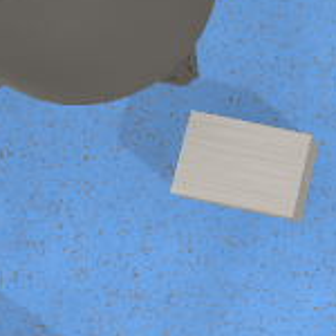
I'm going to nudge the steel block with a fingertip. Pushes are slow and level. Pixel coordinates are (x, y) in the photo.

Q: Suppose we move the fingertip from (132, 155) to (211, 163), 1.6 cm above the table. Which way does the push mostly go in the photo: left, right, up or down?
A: right

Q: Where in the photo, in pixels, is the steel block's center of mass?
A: (247, 168)

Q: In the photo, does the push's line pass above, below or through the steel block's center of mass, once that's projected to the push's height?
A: Through it

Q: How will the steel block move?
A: It slides along with almost no turn.
